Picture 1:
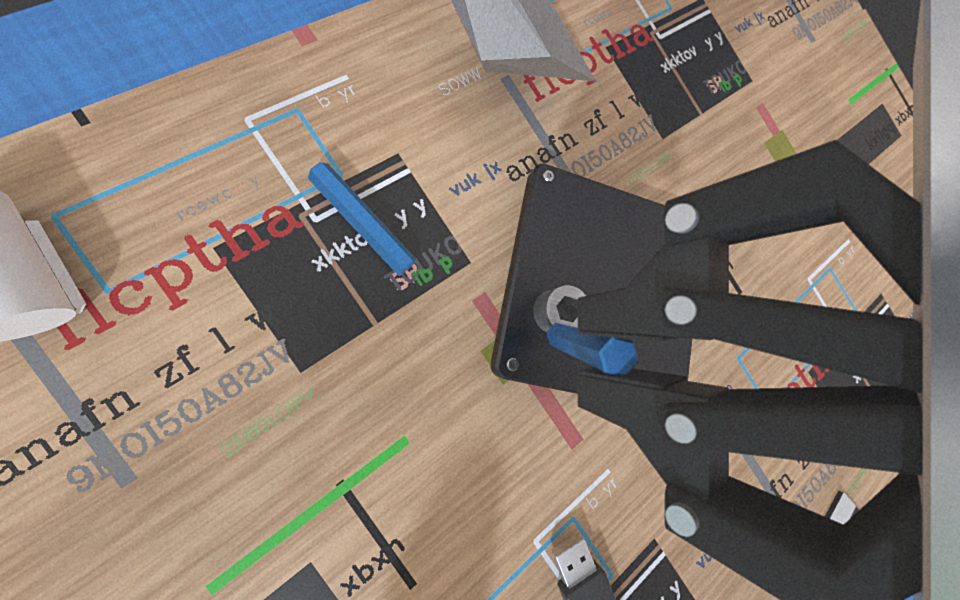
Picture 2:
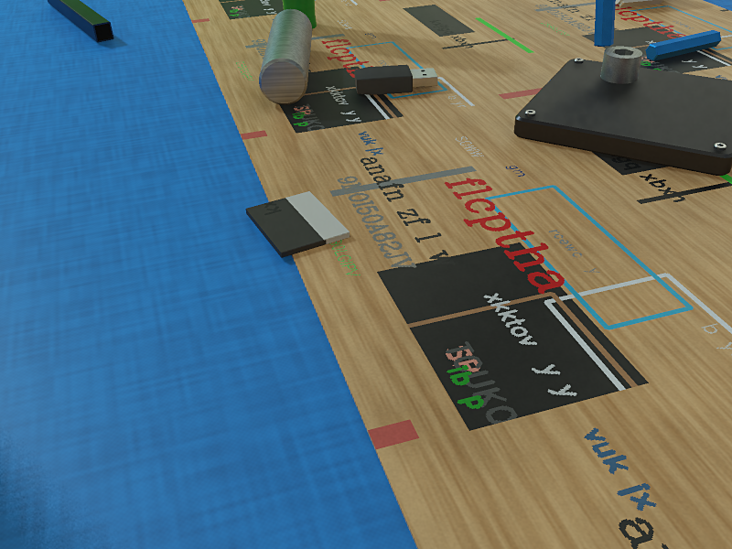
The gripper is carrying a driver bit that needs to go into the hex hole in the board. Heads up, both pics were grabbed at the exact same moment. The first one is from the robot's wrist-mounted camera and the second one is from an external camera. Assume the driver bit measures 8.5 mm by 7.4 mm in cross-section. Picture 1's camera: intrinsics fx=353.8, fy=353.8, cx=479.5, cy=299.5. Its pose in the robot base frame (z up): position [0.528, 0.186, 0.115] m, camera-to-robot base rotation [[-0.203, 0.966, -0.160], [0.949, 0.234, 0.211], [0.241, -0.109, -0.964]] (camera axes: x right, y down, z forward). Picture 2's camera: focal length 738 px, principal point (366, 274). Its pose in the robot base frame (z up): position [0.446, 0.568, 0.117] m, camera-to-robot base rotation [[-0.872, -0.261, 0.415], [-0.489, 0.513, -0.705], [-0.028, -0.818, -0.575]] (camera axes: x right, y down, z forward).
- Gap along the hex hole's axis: 0.9 mm
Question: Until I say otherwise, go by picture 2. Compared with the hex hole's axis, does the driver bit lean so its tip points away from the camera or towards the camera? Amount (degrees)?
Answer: 10.7° towards
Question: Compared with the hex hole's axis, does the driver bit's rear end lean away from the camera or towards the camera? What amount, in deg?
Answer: 10.7° away
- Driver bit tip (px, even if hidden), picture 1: (558, 335)
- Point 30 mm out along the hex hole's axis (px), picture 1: (627, 299)
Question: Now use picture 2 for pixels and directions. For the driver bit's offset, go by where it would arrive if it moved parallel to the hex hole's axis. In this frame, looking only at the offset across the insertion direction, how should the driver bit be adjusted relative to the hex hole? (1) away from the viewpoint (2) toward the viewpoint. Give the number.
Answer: 2
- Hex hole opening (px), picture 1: (568, 309)
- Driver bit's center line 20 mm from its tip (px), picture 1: (579, 342)
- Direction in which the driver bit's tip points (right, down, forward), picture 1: [-0.05, 0.00, 1.00]
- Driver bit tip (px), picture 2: (603, 45)
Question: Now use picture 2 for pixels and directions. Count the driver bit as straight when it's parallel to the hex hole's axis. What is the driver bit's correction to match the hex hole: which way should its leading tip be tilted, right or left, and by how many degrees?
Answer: Left, 6.6 degrees
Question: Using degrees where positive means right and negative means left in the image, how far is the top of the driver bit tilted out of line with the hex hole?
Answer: -6.6°
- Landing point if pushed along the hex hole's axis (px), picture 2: (603, 47)
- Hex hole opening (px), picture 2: (623, 52)
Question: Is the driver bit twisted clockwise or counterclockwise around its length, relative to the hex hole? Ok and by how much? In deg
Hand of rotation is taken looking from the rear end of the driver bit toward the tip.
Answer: 0.1° clockwise
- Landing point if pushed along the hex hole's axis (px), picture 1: (557, 335)
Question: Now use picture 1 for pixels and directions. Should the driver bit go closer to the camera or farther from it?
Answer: Farther
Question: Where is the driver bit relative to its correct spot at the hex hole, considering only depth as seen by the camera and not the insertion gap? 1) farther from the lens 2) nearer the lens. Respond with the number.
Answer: 2
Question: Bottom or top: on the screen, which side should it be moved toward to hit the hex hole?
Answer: top
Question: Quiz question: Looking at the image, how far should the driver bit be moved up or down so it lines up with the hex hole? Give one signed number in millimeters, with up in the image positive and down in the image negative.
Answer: +8.0 mm
